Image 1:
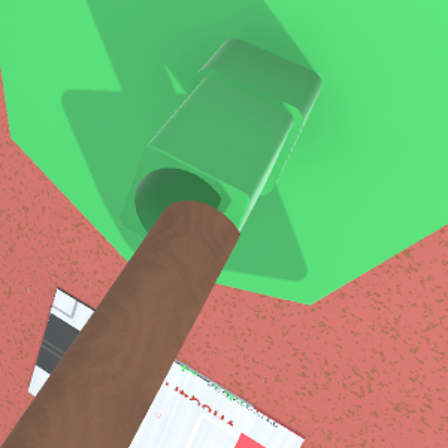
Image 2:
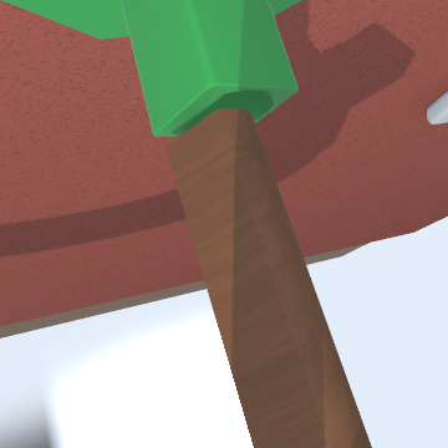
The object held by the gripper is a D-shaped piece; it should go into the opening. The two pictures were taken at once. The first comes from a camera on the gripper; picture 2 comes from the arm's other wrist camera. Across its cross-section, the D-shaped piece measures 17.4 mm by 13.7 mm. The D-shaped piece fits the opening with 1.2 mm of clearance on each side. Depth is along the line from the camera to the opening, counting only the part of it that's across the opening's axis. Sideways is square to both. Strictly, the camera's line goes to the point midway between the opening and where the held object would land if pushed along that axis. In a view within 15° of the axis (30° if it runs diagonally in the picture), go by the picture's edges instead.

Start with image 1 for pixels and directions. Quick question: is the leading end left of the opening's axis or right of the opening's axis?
Right
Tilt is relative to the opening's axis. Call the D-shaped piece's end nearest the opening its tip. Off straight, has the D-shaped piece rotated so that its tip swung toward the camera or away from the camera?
Toward the camera
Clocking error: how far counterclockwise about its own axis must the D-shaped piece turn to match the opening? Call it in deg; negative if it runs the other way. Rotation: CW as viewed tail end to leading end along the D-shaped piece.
+11.5
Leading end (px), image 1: (200, 239)
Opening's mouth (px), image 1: (180, 212)
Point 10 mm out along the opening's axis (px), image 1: (162, 238)
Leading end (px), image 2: (209, 130)
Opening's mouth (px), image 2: (227, 113)
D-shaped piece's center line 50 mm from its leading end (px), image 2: (297, 401)
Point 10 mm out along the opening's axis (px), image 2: (240, 158)
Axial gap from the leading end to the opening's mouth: 4.1 mm
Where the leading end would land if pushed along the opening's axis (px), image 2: (204, 112)
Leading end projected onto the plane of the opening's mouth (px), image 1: (207, 228)
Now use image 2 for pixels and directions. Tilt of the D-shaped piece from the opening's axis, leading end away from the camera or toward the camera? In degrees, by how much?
Away, 2.6°
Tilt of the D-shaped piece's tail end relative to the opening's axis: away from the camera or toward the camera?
Toward
